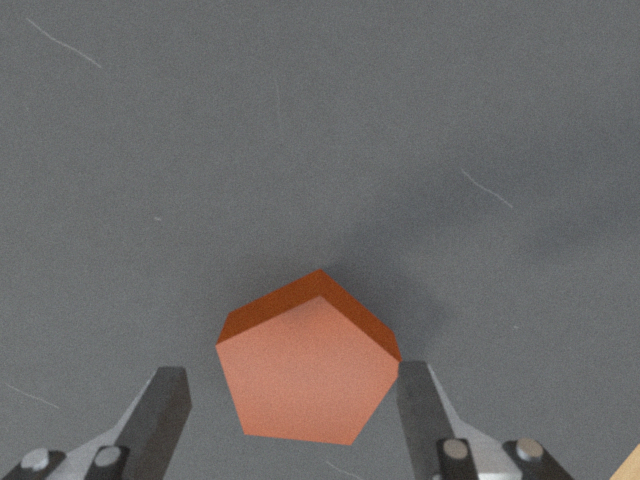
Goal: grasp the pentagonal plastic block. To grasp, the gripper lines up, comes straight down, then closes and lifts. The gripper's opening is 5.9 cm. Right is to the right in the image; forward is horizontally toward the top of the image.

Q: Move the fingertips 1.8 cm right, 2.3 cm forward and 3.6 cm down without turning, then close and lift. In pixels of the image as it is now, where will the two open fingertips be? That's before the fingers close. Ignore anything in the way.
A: (266, 259) and (435, 255)

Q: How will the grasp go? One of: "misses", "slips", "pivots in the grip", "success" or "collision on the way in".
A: misses
